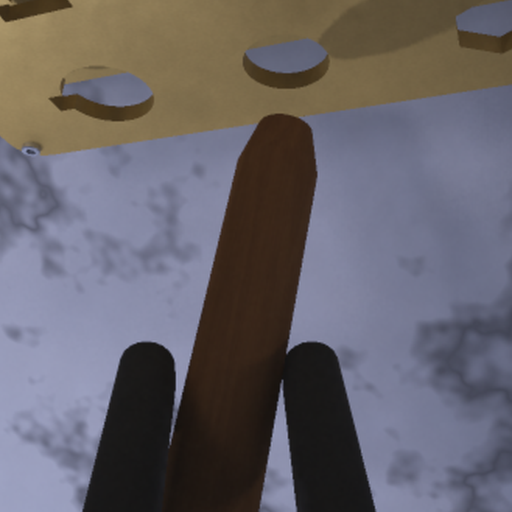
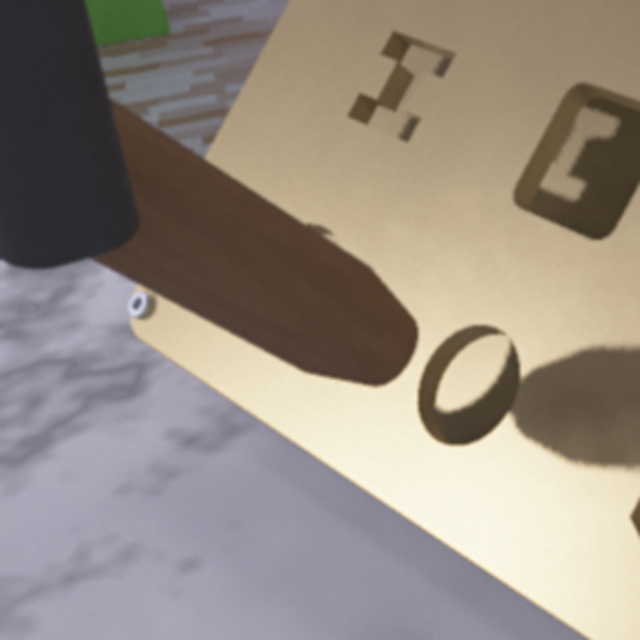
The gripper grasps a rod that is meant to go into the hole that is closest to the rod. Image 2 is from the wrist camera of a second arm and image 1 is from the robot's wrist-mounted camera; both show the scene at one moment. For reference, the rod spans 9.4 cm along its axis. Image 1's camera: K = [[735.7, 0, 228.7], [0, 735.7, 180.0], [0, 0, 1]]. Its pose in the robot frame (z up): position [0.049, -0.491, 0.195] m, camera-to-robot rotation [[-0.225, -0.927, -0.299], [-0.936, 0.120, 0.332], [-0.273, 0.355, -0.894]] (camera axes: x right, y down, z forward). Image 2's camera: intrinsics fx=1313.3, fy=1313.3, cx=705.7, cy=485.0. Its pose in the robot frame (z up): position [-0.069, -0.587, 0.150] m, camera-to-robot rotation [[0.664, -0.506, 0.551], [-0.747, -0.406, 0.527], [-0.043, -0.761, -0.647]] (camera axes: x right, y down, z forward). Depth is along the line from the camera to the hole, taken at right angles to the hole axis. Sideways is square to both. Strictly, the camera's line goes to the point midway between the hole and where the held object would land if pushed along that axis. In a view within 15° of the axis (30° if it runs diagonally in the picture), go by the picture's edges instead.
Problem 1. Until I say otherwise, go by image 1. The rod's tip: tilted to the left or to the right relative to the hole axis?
right
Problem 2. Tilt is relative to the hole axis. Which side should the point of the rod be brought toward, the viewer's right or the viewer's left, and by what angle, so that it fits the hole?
The viewer's left, 8°
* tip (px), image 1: (285, 129)
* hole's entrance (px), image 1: (285, 63)
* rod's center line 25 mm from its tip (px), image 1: (263, 236)
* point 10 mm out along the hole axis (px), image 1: (284, 100)
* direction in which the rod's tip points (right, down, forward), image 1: [0.21, -0.86, 0.47]
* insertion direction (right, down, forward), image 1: [0.06, -0.87, 0.48]
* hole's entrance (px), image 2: (467, 385)
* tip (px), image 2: (388, 349)
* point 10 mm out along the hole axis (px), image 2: (423, 362)
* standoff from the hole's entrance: 17 mm
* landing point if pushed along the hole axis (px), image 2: (466, 388)
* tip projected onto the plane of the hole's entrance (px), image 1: (287, 64)
